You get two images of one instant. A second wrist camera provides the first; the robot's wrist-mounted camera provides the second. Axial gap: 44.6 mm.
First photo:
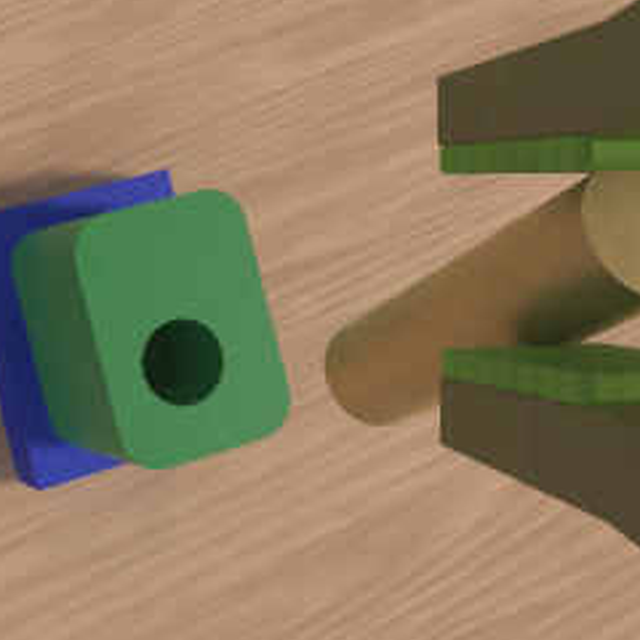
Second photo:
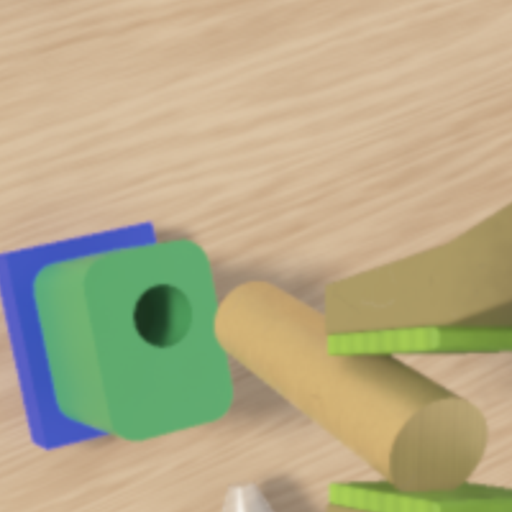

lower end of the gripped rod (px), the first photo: (373, 373)
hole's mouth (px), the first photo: (183, 362)
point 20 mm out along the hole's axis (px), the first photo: (242, 367)
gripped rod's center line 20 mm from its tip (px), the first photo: (474, 320)
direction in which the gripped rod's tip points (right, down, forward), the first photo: [-0.25, 0.36, 0.90]
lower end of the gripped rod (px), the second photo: (252, 319)
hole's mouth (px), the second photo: (163, 315)
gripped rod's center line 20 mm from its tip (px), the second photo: (320, 367)
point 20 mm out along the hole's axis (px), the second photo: (208, 317)
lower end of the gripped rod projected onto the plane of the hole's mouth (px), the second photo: (140, 316)
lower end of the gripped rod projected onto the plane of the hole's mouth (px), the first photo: (213, 360)
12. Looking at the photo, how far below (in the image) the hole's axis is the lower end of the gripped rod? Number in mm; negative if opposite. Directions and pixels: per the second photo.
0
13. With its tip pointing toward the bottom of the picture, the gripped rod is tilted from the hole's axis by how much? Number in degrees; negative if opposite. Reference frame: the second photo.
-17
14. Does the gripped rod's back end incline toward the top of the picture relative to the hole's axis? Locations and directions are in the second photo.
no
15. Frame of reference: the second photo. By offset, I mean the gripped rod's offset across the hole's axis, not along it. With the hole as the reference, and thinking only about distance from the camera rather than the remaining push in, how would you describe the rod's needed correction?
Further from the camera
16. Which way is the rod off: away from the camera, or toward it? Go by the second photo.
toward
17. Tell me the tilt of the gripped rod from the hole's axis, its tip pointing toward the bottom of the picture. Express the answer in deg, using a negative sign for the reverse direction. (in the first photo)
17
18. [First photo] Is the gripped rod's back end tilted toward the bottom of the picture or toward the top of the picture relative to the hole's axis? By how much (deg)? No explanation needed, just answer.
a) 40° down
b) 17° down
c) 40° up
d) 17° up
d
